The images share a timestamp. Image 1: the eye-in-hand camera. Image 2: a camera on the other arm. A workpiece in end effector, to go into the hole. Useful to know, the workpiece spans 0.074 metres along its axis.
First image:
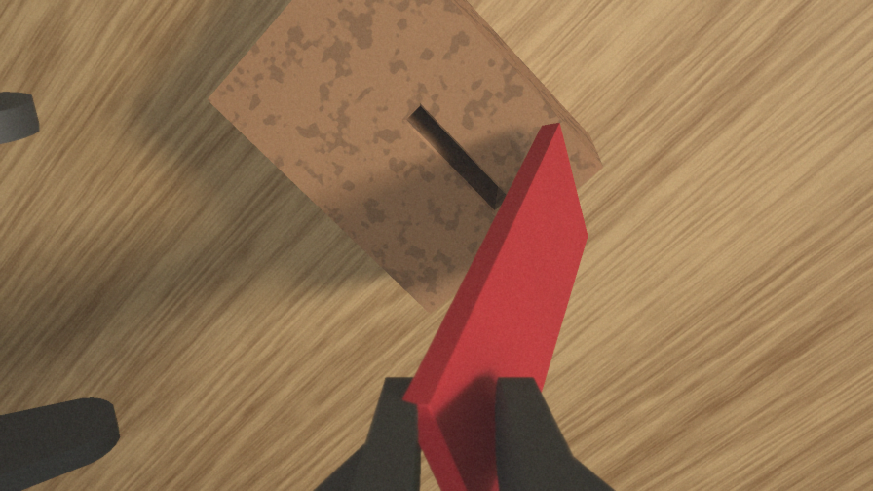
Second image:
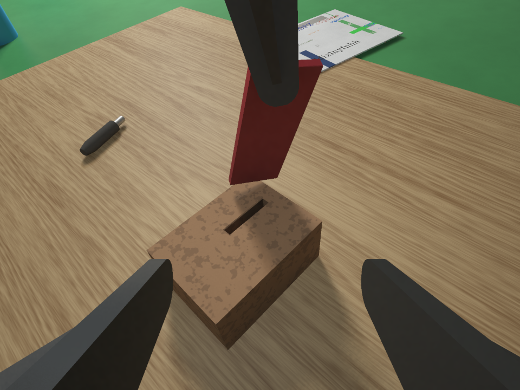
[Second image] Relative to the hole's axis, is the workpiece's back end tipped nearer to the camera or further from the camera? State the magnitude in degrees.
15 degrees nearer

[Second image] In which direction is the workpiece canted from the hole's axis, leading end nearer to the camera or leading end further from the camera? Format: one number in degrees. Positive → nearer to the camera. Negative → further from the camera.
-15

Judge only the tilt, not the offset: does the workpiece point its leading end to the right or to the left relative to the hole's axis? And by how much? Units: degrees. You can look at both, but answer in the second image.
12 degrees left

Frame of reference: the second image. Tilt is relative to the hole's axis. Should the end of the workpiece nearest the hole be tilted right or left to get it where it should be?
right

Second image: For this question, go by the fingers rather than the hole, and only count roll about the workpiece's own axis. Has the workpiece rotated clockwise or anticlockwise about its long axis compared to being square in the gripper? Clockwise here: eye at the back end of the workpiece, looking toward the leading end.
anticlockwise

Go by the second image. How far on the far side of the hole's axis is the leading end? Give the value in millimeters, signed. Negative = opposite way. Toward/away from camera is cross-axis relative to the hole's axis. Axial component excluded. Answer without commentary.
22

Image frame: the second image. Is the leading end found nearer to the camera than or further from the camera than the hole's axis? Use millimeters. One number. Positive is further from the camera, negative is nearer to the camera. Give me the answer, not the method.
22

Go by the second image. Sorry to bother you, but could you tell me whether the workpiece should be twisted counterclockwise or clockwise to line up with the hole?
Counterclockwise

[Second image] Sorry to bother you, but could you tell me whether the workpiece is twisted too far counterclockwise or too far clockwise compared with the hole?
Clockwise

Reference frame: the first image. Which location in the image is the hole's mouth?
(458, 159)

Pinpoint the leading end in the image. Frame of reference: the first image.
(565, 182)

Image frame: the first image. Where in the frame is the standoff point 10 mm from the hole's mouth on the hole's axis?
(453, 172)

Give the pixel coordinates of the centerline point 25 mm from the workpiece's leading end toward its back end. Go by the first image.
(539, 252)

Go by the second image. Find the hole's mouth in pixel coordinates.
(246, 215)

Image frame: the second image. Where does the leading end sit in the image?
(253, 178)

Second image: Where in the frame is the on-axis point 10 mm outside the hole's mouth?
(244, 202)

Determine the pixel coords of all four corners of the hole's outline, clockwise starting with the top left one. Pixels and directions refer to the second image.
(224, 229), (262, 197), (268, 201), (229, 234)

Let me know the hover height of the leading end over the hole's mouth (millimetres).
3

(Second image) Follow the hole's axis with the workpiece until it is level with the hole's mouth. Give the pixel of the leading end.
(253, 182)

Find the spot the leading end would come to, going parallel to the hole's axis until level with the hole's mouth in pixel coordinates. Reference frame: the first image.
(565, 178)

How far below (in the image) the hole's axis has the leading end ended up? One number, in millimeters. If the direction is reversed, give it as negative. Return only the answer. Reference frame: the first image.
3

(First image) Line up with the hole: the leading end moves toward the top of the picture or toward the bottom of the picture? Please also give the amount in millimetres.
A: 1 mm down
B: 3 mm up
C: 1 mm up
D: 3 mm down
B
